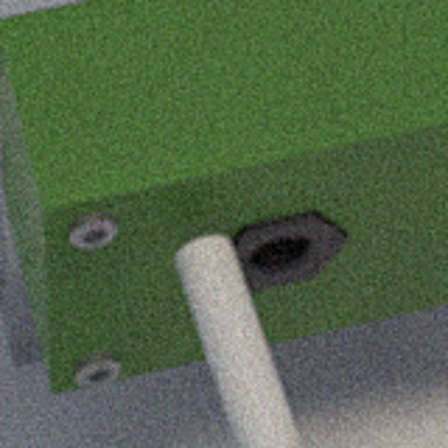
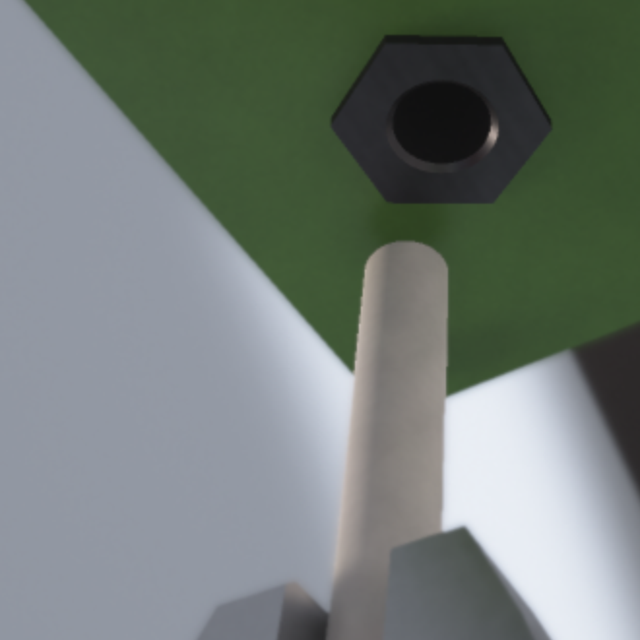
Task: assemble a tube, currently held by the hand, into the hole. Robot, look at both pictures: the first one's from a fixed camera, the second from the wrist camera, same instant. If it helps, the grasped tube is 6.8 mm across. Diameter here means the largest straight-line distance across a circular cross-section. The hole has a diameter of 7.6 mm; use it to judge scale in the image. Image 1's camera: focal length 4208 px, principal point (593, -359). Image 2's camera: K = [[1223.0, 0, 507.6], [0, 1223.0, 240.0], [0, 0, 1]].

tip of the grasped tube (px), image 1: (203, 252)
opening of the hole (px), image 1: (280, 255)
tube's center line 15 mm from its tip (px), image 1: (241, 362)
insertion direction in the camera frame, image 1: [-0.29, -0.77, 0.56]
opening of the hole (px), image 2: (442, 127)
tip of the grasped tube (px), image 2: (406, 273)
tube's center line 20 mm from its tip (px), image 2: (395, 458)
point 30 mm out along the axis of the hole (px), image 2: (451, 426)
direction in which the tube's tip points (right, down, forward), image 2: [-0.03, -0.61, 0.79]
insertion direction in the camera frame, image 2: [-0.06, -0.64, 0.76]
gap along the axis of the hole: 0.2 cm
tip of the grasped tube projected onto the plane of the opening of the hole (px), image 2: (406, 257)
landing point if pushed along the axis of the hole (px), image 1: (198, 237)
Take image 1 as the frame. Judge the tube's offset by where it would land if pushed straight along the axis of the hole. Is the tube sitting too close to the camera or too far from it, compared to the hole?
Too close
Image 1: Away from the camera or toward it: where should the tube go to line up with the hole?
Away from it
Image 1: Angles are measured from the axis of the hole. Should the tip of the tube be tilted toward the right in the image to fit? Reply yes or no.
yes
